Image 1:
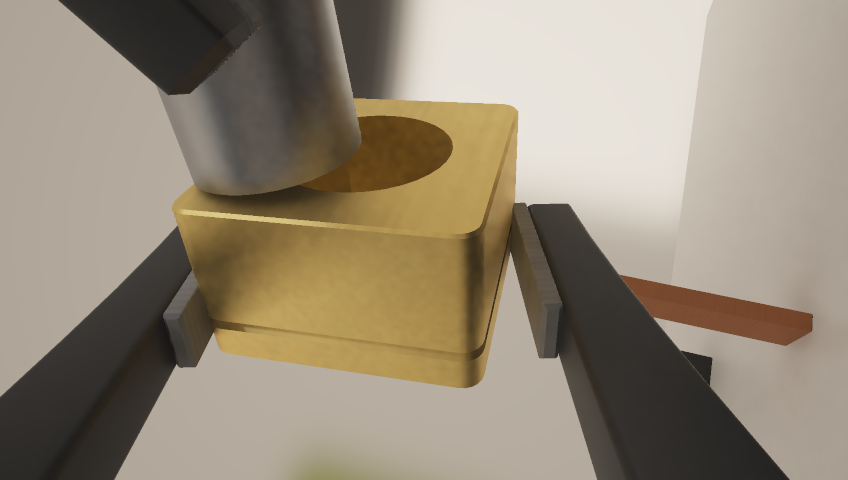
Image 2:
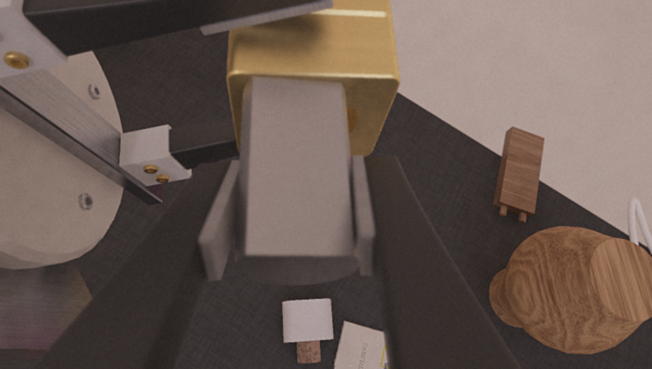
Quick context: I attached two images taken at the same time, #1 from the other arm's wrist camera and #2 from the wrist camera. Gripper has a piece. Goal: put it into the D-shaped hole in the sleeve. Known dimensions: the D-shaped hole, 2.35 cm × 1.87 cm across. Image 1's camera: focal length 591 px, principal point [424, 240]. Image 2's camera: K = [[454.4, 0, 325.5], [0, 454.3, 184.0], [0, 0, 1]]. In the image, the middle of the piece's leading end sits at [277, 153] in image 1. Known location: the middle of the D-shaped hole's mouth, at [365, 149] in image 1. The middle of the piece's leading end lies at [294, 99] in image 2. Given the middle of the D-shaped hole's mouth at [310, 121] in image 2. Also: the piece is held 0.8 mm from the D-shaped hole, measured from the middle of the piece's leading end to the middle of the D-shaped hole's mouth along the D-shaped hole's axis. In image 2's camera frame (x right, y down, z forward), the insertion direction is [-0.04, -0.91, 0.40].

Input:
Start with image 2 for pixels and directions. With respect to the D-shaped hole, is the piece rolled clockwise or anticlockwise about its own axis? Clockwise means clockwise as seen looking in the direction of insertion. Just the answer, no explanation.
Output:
clockwise

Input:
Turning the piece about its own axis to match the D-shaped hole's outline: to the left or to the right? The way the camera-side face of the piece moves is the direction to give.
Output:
left

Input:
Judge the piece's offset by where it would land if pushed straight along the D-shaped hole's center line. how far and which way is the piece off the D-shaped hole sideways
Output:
3 mm left

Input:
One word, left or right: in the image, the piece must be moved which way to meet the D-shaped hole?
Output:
right

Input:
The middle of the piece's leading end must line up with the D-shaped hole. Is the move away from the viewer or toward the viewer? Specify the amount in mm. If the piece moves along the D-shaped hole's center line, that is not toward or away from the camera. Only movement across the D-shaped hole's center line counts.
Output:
11 mm away

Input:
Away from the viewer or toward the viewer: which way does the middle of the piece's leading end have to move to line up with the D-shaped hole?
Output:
away

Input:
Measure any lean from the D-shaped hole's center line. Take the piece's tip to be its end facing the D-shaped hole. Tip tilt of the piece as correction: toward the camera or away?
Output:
As correction, the tip should be tilted 4.9° toward the camera.

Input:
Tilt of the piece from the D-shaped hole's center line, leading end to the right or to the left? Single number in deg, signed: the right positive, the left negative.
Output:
-0.1

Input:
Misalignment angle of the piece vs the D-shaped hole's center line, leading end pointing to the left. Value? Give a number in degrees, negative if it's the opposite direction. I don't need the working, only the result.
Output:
0.1

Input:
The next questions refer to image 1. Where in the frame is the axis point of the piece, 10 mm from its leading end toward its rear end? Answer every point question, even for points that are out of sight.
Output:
[255, 78]

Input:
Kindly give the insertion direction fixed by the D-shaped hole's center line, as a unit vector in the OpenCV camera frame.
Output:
[0.05, 0.83, 0.56]

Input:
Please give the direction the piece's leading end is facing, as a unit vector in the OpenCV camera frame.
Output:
[0.14, 0.83, 0.54]

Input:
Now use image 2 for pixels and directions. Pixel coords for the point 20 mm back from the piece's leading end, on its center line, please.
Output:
[295, 177]

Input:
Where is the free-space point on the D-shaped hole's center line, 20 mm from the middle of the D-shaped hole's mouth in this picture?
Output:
[312, 197]

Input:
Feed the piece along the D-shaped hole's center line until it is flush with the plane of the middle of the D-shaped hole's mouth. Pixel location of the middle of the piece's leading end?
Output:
[294, 96]

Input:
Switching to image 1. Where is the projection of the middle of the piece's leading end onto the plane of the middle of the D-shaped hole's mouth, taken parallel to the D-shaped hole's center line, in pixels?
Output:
[278, 158]

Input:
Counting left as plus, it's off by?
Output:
11 mm

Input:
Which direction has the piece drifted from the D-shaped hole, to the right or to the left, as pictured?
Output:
It has drifted to the left.
